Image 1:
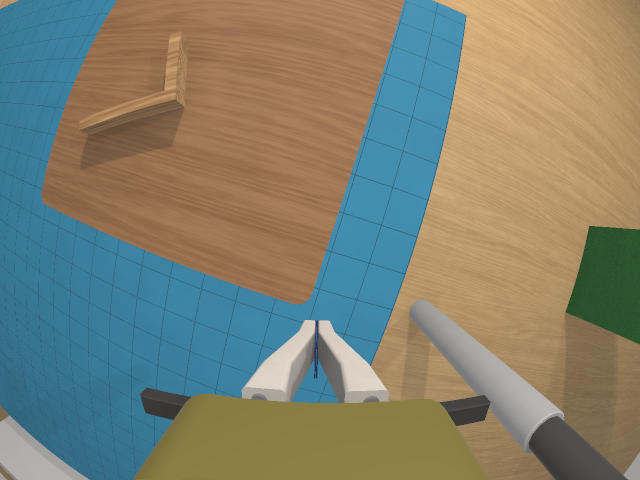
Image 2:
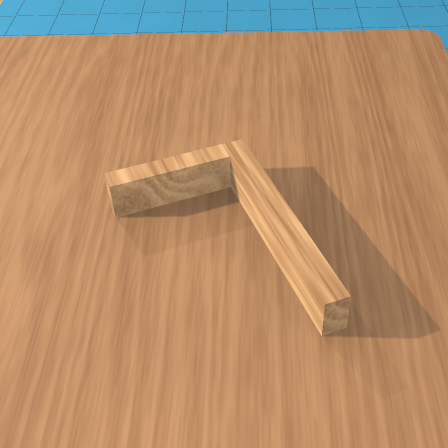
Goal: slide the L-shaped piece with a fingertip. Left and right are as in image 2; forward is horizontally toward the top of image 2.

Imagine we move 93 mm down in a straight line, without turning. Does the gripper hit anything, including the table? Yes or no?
No
